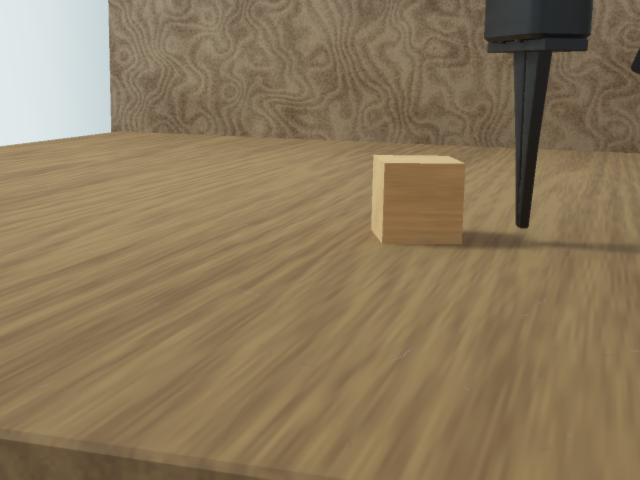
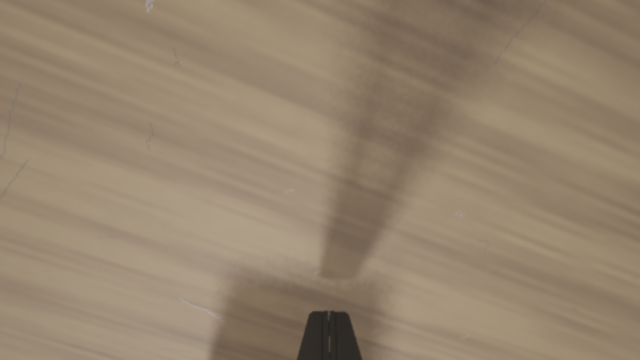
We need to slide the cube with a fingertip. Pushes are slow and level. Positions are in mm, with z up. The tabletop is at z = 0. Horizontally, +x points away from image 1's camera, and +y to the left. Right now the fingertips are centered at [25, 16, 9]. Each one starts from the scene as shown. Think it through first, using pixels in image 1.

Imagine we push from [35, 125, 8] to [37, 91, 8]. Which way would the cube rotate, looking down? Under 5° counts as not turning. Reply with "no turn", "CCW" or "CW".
Center of mass: [416, 198]
Path: [330, 221] to [388, 222]
The line of the push goes through the center of mass.
That leaves almost no lever to turn it.
Answer: no turn

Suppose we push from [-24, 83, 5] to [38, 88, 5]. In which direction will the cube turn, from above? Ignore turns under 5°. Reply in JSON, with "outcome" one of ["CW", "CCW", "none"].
Center of mass: [416, 198]
Path: [412, 248] to [393, 228]
Looking along the push, its line passes 13 mm left of the center of mass.
Pushing on the left turns it clockwise.
Answer: {"outcome": "CW"}

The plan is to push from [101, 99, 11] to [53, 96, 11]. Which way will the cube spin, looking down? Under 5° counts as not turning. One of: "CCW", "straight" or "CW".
Center of mass: [416, 198]
Path: [368, 201] to [379, 212]
Looking along the push, its line passes 19 mm right of the center of mass.
Pushing on the right turns it counterclockwise.
Answer: CCW
